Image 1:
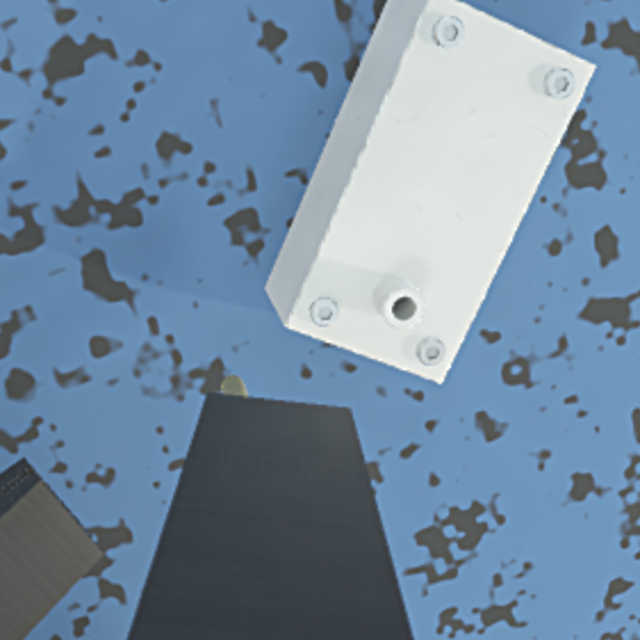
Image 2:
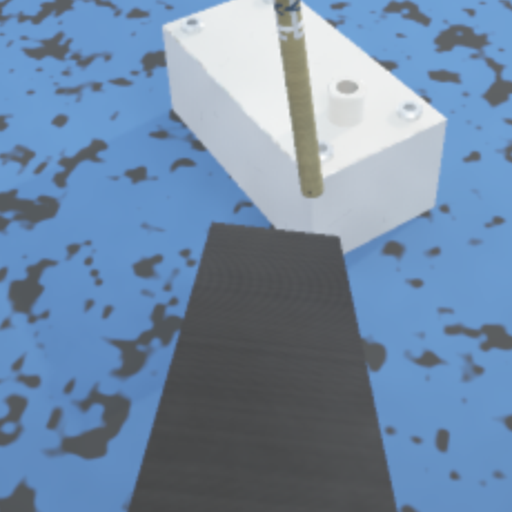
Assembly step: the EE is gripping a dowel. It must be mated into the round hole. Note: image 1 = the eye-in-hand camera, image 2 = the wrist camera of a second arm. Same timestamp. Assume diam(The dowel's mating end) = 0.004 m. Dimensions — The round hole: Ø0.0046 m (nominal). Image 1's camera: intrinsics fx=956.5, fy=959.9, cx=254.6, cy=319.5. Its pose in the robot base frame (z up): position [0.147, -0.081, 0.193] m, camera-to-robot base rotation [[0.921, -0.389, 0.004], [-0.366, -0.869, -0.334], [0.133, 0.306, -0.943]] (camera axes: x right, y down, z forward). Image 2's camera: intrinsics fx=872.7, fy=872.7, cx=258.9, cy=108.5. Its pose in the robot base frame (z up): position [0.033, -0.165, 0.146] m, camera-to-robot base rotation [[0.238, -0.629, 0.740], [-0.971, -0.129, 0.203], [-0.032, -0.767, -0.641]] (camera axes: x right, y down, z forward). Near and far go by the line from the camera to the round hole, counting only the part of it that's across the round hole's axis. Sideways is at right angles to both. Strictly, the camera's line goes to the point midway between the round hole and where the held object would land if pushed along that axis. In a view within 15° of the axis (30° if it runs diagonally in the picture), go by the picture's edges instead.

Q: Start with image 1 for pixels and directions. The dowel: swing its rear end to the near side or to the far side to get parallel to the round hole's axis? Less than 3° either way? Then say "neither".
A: Far side

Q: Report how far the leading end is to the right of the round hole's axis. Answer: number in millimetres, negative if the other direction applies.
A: -33.3
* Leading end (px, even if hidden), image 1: (232, 384)
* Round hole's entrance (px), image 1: (404, 308)
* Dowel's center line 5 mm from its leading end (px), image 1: (234, 392)
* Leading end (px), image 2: (312, 192)
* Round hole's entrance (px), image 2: (346, 87)
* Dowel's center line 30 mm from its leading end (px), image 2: (293, 50)
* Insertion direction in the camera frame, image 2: [0.03, 0.77, 0.64]
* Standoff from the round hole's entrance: 2.6 mm
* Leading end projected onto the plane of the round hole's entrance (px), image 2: (312, 203)
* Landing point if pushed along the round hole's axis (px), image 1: (230, 379)

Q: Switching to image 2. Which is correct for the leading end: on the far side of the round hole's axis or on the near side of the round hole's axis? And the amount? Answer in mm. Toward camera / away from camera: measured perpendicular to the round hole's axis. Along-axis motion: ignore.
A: Near side, 33.2 mm

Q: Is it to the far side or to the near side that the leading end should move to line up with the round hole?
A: Far side
